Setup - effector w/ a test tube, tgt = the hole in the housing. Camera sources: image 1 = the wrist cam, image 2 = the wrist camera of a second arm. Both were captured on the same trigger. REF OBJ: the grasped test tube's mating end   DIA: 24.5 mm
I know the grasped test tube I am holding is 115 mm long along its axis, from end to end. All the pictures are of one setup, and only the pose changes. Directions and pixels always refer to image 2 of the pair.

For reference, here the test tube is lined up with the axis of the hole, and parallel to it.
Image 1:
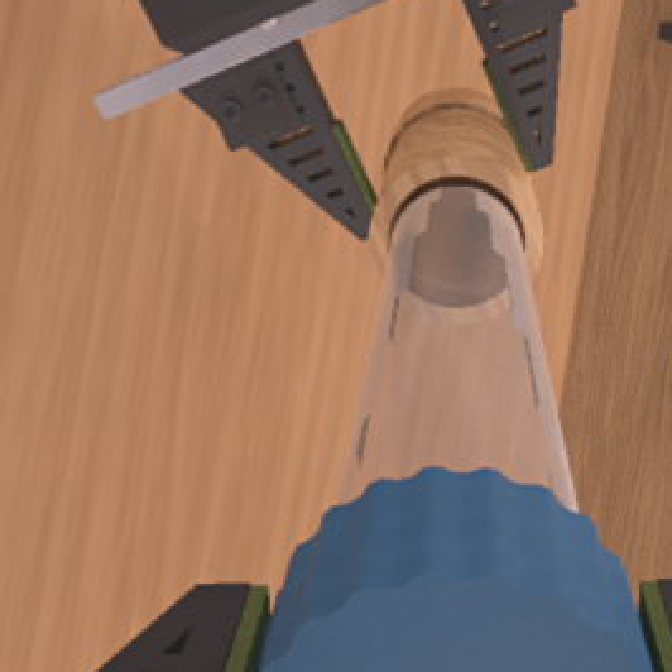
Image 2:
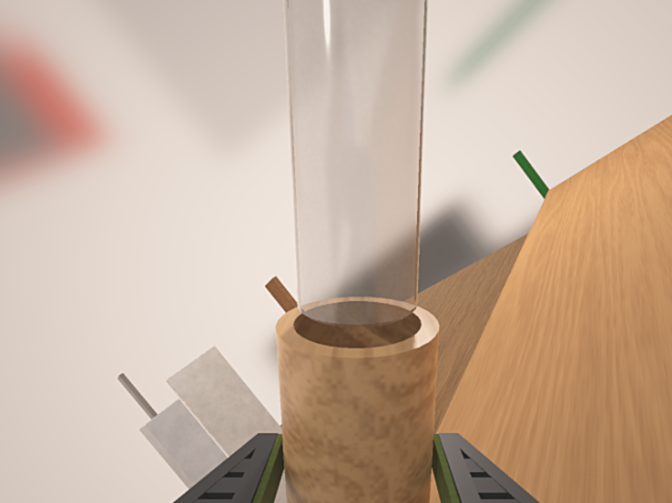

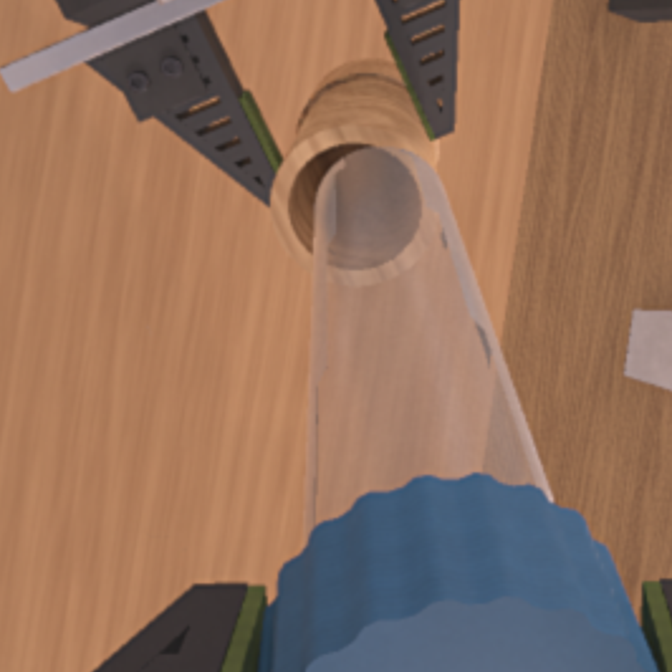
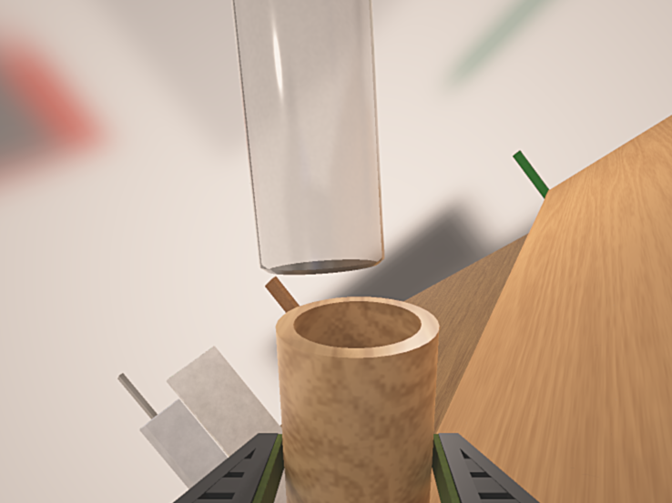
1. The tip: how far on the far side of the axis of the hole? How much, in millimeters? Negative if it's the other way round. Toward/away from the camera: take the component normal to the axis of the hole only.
-0.8
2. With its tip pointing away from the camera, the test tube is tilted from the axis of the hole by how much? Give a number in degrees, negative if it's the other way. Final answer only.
-4.9
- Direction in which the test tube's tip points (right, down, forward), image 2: [0.06, 0.99, 0.15]
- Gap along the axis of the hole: 12.0 mm

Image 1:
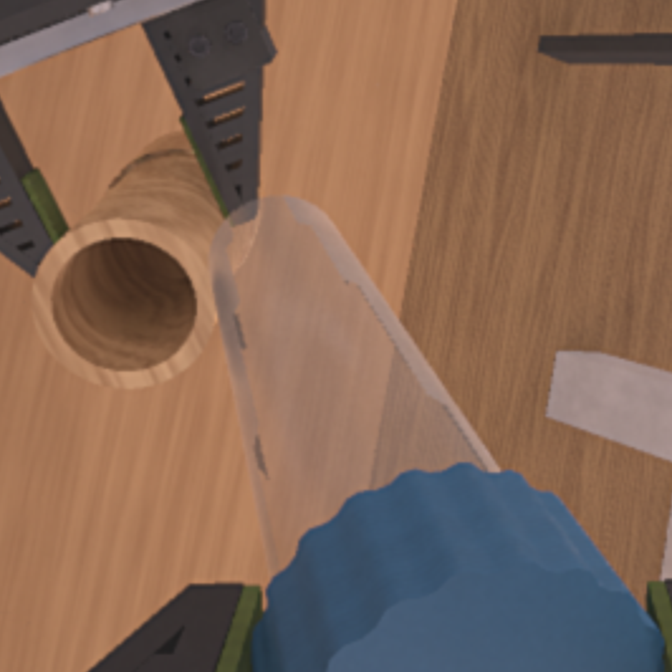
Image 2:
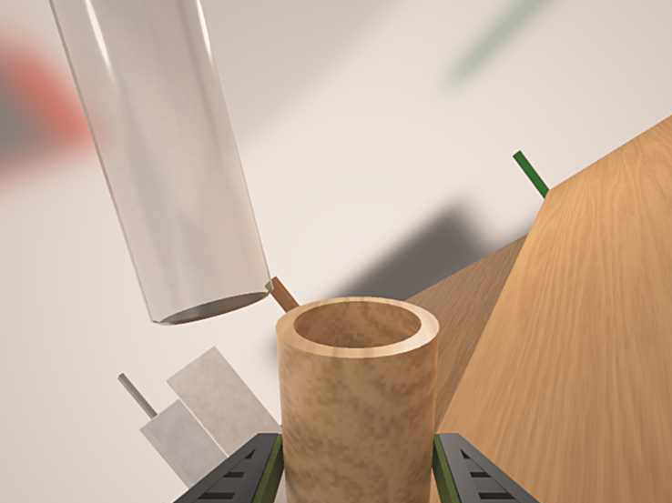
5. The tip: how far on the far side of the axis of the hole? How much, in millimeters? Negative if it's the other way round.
8.3
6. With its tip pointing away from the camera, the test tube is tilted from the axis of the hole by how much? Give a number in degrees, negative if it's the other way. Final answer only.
-6.9
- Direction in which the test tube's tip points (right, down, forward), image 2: [0.20, 0.97, 0.15]
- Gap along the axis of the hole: 2.5 mm

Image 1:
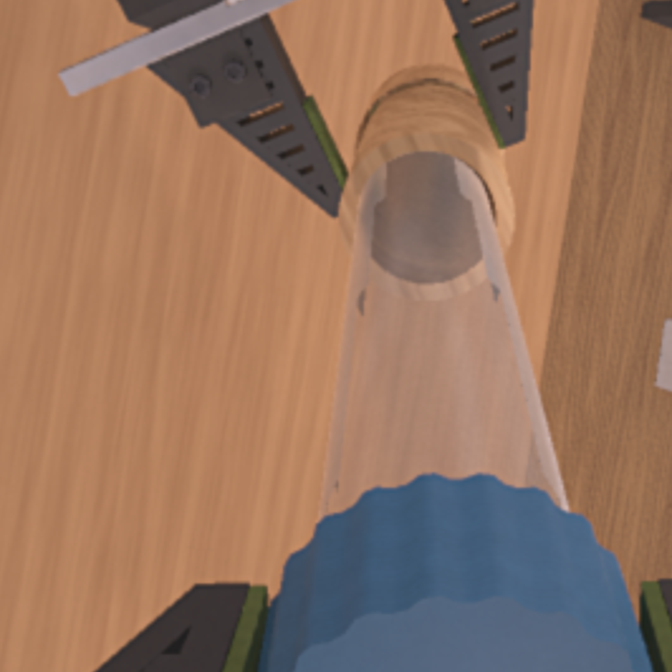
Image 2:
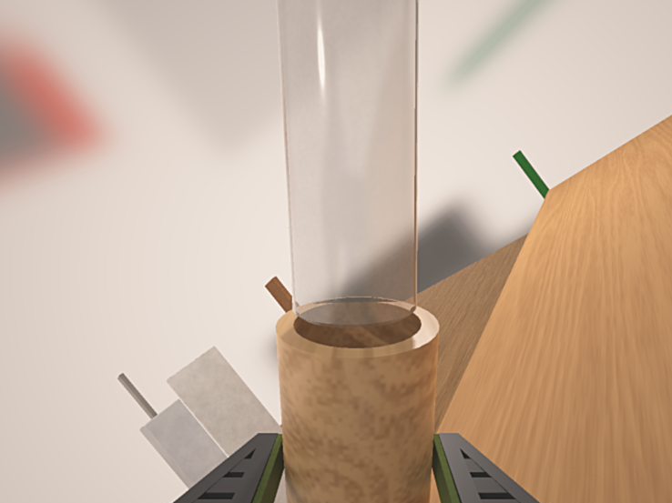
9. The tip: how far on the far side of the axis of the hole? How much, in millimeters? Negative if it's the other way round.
-2.5
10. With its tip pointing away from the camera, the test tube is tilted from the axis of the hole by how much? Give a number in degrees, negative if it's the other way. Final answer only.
-3.6
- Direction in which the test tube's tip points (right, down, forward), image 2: [0.02, 0.99, 0.17]
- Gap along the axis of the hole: 3.2 mm

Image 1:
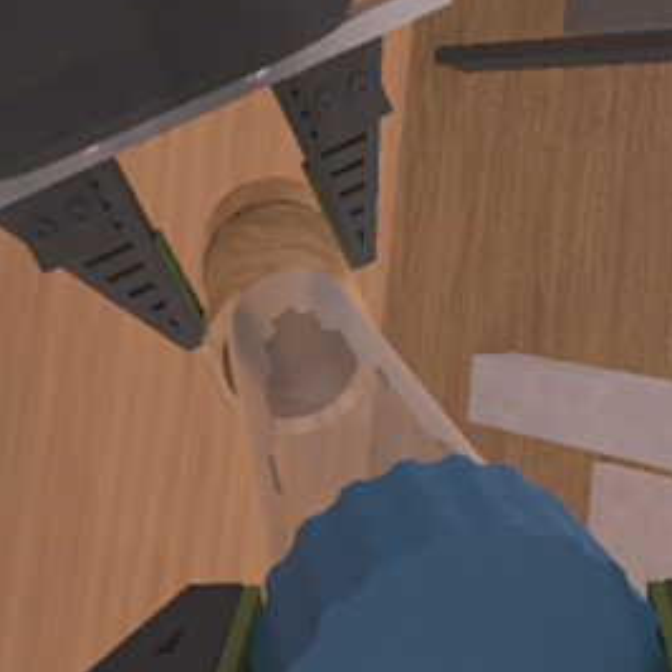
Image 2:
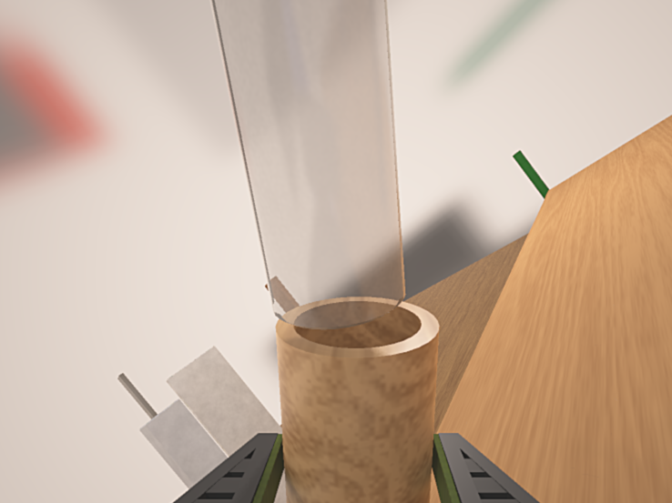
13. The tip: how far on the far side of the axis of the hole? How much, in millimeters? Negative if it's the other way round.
-6.5
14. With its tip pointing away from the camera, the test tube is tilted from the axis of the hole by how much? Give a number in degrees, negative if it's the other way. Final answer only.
5.5
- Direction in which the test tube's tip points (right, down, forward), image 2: [0.10, 0.94, 0.32]
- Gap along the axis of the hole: 6.5 mm

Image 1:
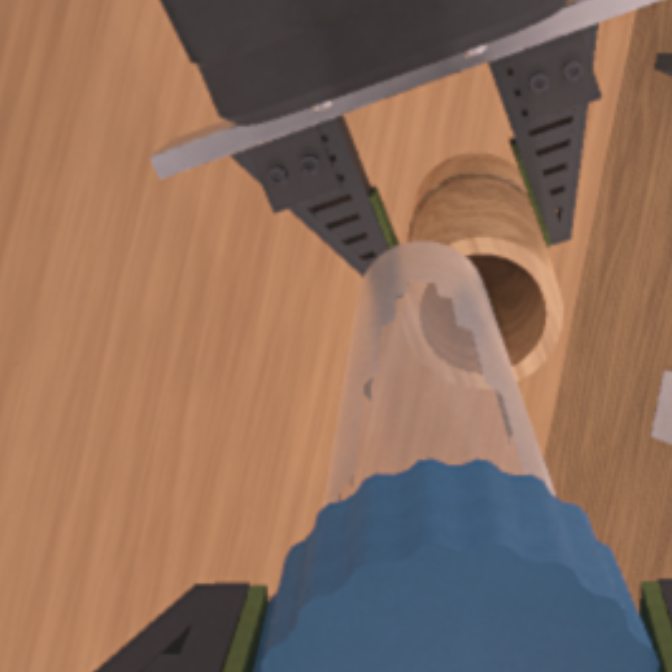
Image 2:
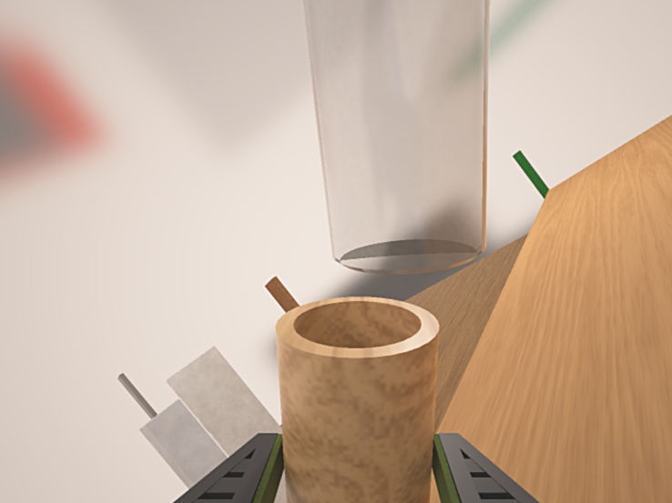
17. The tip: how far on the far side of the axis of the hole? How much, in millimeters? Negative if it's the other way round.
-12.0
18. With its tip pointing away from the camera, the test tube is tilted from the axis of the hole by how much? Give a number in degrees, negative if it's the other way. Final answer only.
4.1
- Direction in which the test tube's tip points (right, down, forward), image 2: [0.09, 0.95, 0.29]
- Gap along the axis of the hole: 16.5 mm
